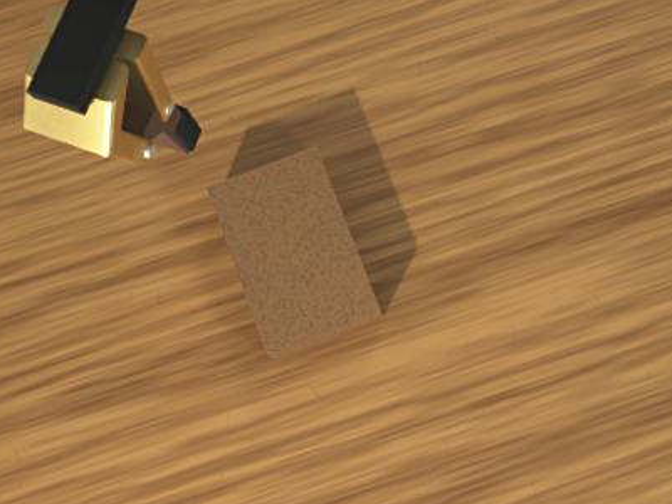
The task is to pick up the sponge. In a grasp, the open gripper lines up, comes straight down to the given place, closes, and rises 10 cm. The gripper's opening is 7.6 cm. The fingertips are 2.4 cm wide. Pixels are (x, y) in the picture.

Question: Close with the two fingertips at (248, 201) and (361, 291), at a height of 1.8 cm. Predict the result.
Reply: A finger hits the sponge on the way in.
